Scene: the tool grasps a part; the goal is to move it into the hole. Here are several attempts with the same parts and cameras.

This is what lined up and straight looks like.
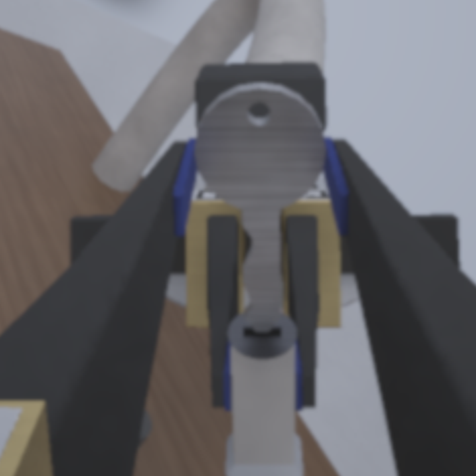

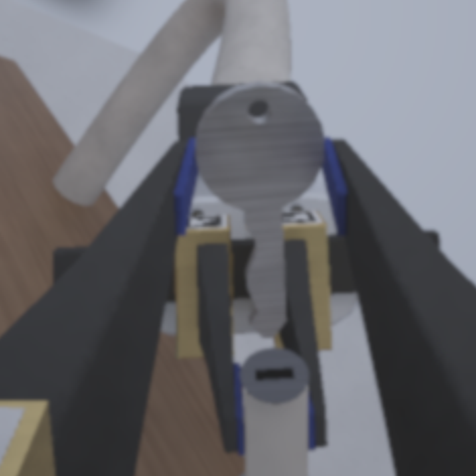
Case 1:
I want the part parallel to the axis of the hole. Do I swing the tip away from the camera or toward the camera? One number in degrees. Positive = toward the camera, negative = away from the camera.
-3
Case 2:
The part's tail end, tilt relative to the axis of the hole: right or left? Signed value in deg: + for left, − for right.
1
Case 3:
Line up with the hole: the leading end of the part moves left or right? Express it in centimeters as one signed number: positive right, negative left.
0.12
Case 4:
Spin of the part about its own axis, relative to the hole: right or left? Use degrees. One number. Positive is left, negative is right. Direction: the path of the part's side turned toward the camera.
-3

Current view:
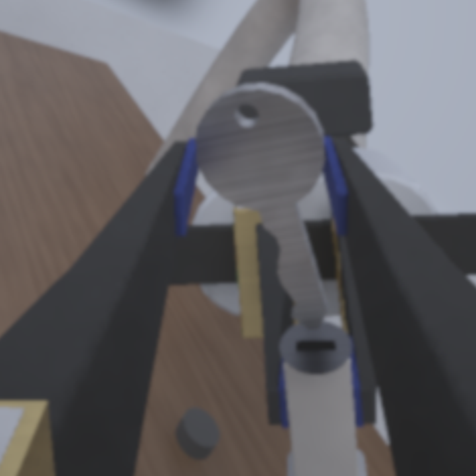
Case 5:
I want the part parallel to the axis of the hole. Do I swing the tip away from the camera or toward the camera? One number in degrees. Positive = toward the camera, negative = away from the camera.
0
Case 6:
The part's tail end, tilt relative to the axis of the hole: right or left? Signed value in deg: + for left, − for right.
11
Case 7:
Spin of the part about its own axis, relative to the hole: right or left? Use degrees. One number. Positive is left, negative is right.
5

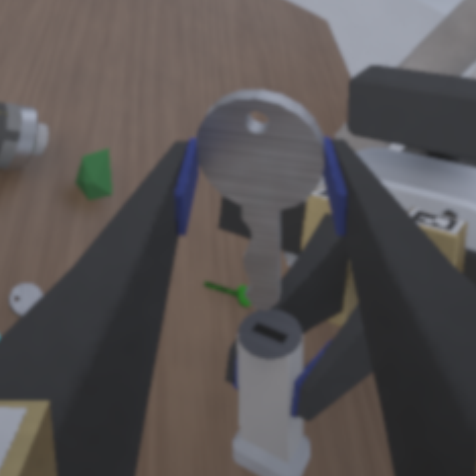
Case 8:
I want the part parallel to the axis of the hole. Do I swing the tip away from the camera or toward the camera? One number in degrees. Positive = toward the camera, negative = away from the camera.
8
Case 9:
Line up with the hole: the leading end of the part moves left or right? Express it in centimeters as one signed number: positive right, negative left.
0.13
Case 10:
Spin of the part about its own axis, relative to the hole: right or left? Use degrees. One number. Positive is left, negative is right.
-16

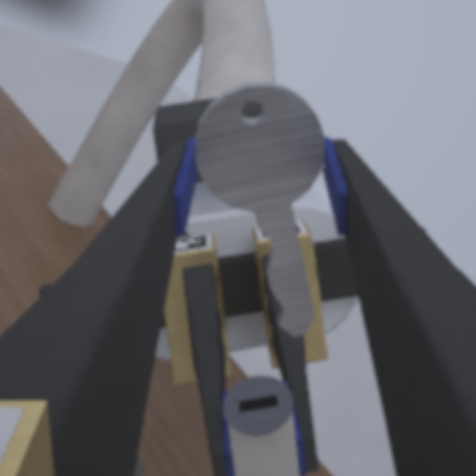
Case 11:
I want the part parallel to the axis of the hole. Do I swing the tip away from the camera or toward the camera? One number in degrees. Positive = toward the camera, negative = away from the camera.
-4
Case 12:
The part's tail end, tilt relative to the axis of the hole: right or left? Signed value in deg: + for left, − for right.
5
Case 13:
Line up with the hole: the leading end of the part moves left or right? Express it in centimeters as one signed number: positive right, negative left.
-0.87
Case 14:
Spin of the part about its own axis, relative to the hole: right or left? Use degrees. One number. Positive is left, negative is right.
1
